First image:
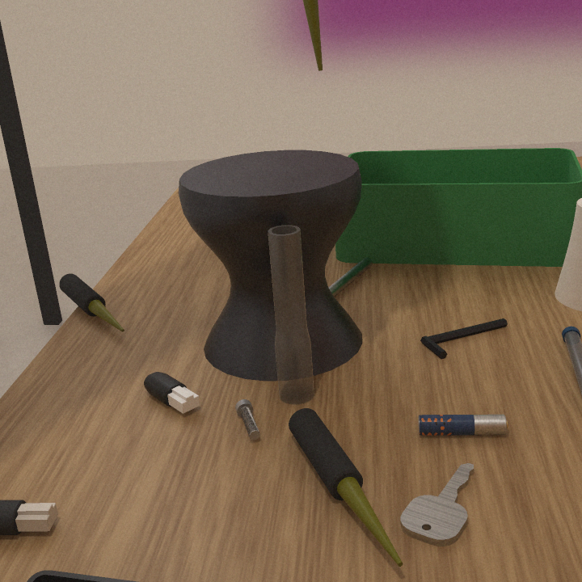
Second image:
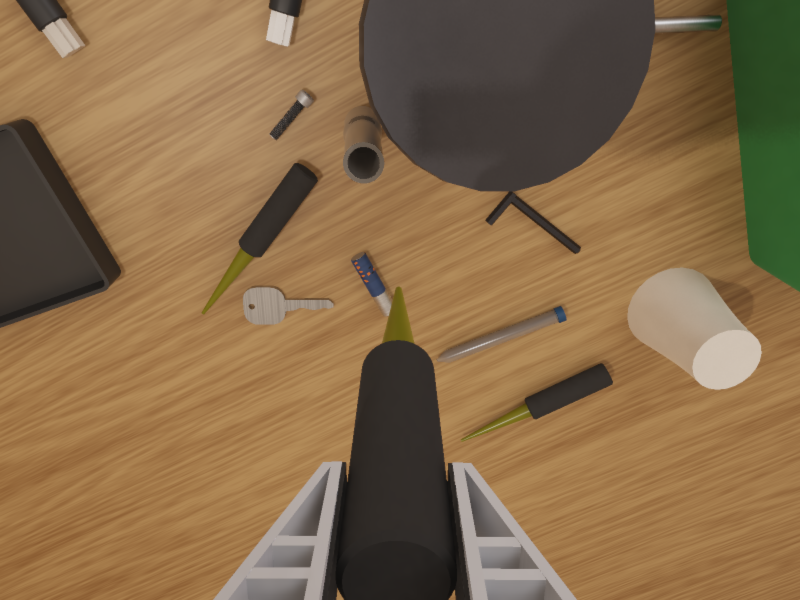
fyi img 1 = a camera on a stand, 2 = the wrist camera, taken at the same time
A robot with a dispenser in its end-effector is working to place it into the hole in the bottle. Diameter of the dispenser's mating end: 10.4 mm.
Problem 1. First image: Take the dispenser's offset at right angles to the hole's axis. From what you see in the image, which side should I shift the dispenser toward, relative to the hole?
The left
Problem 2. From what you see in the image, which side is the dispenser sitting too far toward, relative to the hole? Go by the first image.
The right
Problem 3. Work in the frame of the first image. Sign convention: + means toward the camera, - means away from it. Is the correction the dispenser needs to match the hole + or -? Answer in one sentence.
The correction is -.
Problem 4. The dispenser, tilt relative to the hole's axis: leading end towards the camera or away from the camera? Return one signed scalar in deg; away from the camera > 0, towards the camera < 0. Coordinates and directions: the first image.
1
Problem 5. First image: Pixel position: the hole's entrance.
(284, 230)
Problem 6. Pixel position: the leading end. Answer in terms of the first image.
(320, 70)
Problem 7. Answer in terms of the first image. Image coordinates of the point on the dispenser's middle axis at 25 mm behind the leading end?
(312, 16)
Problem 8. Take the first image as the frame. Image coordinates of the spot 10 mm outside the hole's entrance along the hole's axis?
(282, 212)
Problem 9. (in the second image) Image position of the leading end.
(398, 289)
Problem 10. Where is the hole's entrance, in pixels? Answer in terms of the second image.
(363, 163)
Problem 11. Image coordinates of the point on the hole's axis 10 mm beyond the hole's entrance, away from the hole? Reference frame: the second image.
(363, 168)
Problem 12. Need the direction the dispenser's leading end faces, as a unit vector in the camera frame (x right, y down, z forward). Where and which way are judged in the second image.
[0.00, -0.36, 0.93]
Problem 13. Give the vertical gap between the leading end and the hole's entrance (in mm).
81.1 mm
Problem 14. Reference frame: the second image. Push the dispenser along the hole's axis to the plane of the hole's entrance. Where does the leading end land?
(387, 213)
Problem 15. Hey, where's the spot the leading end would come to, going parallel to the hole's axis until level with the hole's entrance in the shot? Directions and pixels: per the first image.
(329, 229)
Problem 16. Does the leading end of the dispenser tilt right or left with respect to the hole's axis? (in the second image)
Right
